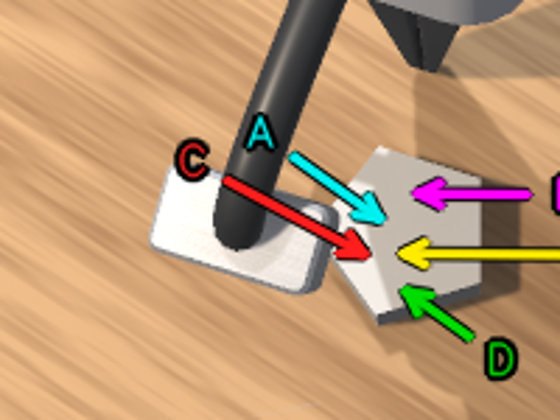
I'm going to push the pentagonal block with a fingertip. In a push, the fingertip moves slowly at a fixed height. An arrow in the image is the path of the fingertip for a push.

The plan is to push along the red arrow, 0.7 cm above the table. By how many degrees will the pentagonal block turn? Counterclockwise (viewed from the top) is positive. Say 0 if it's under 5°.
23
